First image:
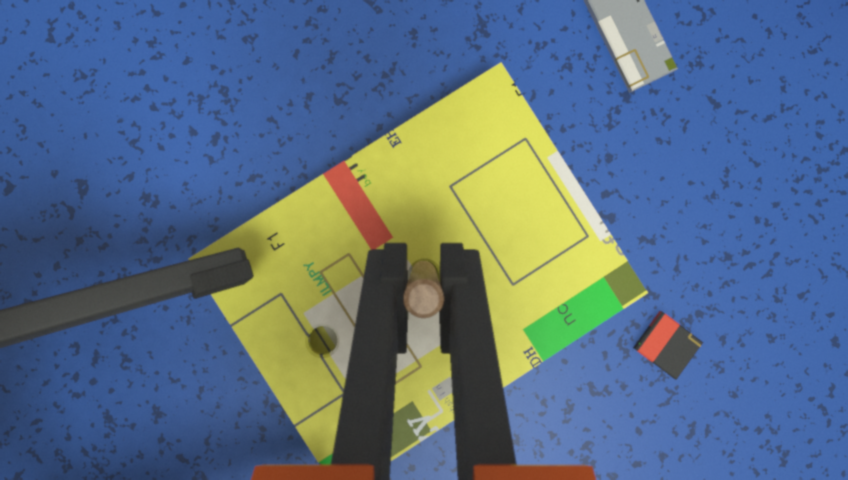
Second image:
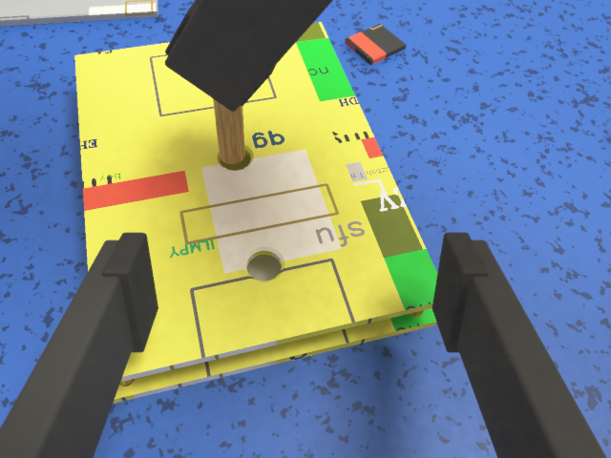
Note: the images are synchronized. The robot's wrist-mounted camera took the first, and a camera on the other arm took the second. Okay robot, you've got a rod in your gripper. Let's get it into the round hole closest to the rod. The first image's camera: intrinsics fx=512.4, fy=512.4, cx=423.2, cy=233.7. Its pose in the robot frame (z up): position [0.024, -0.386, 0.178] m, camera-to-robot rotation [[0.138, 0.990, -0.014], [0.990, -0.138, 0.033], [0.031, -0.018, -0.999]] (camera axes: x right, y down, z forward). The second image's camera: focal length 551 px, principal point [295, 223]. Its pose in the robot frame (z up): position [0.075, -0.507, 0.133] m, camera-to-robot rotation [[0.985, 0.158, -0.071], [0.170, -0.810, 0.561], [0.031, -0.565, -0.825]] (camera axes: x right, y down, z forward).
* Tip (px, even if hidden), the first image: [423, 272]
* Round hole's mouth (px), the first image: [424, 275]
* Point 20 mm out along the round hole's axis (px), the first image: [426, 279]
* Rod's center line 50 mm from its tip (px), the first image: [423, 287]
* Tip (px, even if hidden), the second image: [232, 156]
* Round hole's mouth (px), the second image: [235, 156]
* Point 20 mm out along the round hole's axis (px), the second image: [231, 116]
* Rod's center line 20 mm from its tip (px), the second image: [229, 117]
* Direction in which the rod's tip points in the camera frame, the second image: [-0.04, 0.53, 0.84]
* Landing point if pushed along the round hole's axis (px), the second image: [232, 156]
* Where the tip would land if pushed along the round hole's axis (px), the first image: [423, 272]
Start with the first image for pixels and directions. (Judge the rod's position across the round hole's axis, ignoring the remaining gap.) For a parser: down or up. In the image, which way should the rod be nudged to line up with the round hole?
down
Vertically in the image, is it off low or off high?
High
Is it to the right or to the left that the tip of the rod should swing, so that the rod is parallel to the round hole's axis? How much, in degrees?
Left, 2 degrees
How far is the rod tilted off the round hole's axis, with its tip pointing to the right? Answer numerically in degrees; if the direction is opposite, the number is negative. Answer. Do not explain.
2
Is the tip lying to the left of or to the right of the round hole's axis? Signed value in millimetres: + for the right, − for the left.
-0.4
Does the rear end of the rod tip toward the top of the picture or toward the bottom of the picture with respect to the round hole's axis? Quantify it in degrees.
Down, 1 degree
